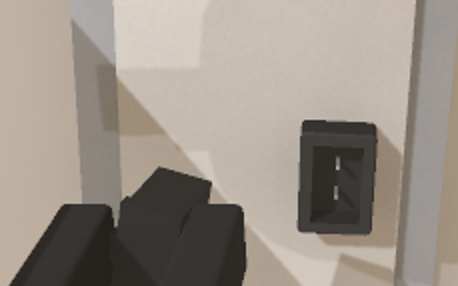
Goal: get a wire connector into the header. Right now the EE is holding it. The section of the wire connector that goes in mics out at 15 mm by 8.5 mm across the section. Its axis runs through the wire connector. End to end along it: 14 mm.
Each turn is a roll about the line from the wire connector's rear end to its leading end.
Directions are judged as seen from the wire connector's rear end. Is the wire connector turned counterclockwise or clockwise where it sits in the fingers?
Clockwise

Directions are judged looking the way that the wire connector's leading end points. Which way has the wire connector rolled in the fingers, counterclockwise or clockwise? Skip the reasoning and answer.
Clockwise
